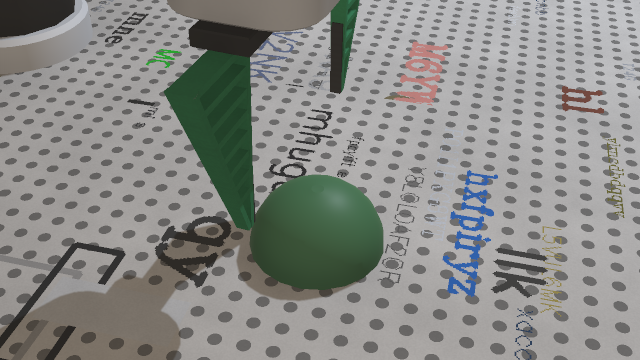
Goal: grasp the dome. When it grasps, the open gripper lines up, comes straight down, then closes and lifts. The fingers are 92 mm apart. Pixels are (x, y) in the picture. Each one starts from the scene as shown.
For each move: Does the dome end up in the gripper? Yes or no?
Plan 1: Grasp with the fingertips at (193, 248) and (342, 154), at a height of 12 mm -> No
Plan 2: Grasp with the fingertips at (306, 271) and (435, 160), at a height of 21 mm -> No
